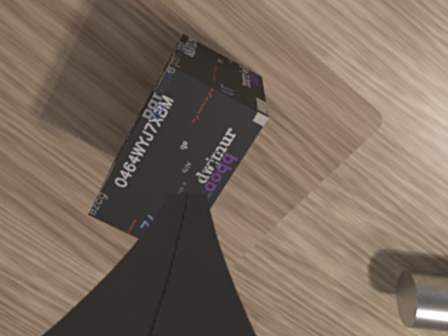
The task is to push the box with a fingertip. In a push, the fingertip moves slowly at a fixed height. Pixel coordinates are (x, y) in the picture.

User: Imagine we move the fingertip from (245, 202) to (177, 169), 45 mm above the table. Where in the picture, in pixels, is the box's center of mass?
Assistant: (181, 140)

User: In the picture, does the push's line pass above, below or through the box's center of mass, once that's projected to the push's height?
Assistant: Below it

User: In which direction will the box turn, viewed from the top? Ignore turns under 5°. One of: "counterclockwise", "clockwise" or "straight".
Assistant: clockwise
